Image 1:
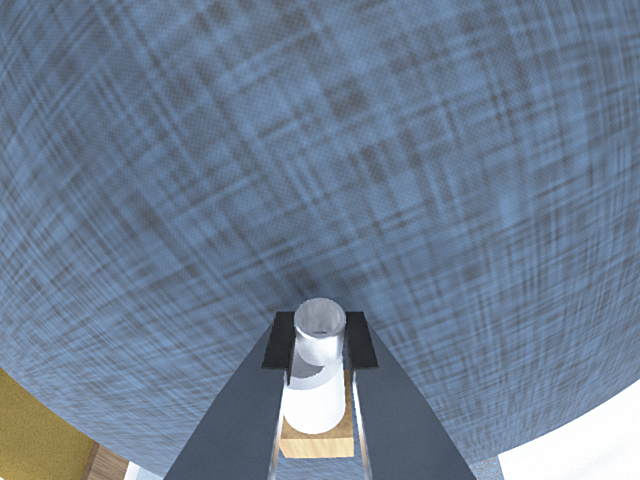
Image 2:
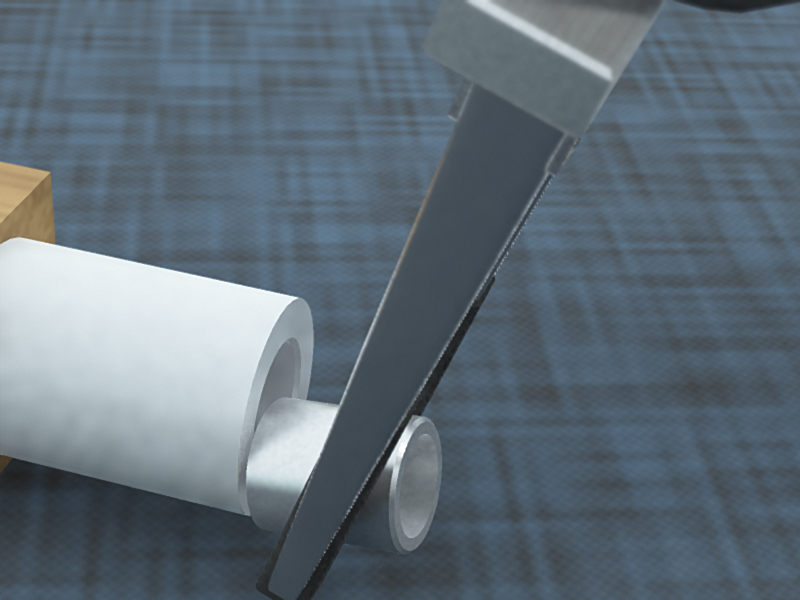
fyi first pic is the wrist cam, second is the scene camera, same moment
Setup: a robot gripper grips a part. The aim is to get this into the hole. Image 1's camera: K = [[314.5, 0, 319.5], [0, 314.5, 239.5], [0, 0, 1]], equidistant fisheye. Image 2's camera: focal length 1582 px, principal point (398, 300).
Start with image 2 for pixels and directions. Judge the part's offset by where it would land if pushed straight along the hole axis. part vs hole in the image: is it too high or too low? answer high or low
low
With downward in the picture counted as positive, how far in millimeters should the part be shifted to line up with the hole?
-7 mm
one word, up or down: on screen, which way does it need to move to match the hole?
up
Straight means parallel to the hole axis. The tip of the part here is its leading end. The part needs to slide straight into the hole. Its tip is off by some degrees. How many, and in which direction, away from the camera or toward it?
10 degrees, away from the camera.
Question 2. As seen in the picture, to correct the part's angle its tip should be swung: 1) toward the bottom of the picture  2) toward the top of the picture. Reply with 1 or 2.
2
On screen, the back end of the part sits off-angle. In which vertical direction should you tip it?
Down
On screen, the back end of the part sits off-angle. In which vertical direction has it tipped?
Up
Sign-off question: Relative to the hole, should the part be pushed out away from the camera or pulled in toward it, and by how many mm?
Out away from the camera, 2 mm
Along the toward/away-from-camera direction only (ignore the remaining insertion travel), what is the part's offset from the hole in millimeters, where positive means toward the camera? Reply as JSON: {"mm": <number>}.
{"mm": 2}
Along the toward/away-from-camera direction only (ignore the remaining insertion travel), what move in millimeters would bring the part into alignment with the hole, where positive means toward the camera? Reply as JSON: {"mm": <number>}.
{"mm": -2}
